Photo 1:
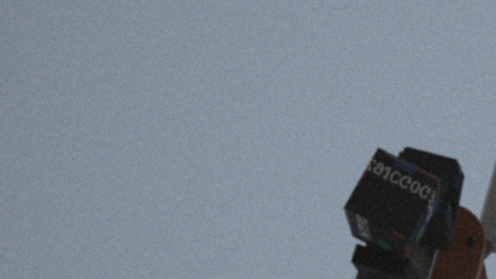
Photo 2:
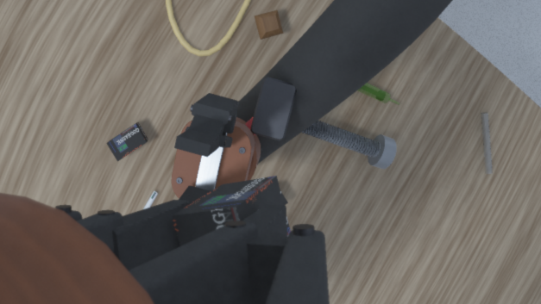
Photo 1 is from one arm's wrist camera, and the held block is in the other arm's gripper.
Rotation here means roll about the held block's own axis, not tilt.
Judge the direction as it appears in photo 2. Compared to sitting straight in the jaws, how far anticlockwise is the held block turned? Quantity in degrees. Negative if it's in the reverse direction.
11
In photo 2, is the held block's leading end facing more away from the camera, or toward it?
away
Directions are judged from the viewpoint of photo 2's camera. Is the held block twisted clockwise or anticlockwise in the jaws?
anticlockwise
